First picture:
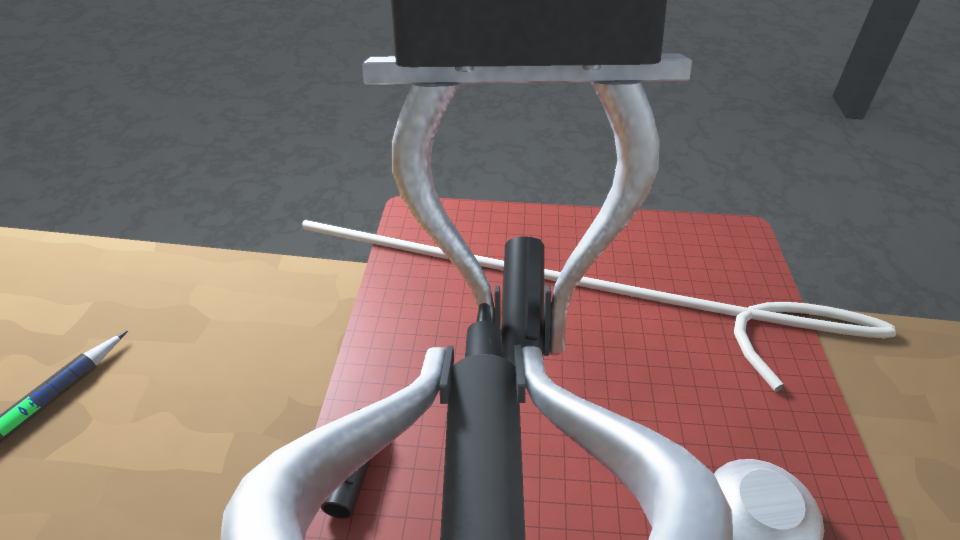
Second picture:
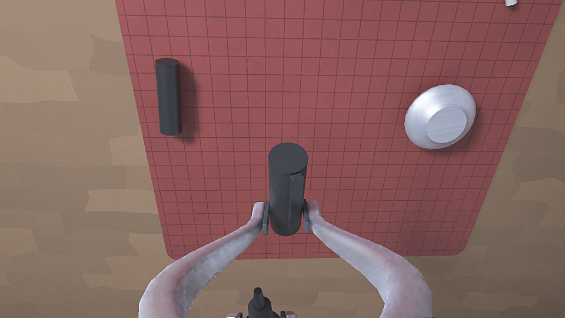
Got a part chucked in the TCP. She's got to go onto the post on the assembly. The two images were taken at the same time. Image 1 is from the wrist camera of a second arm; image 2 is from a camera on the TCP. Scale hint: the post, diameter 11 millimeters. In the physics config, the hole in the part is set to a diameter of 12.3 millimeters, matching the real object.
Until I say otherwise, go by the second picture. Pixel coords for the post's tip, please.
(257, 290)

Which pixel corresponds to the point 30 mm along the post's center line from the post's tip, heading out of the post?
(250, 237)

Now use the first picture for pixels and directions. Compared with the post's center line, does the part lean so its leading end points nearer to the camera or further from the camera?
Further

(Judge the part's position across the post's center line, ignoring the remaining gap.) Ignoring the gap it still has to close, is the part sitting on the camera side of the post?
No

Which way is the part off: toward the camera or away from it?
Away from the camera, 37.2 mm.

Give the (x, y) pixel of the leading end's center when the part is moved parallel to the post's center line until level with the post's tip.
(521, 380)

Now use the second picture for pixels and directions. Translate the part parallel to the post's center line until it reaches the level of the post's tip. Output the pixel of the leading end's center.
(285, 226)

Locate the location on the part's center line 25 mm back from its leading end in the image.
(286, 194)

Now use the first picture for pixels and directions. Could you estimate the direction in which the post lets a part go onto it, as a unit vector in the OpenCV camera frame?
[0.00, 0.69, -0.72]

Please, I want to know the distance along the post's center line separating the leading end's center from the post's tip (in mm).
2.5

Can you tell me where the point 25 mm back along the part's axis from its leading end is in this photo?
(522, 308)

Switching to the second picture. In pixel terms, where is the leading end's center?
(285, 222)

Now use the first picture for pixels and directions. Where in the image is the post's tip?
(484, 306)

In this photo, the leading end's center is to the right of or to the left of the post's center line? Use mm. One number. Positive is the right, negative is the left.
11.2

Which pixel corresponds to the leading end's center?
(521, 374)

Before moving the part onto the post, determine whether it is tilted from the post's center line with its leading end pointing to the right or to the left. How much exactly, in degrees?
4 degrees left

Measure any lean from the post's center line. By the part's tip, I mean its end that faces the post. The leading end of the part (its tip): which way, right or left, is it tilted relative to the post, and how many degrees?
Left, 4°
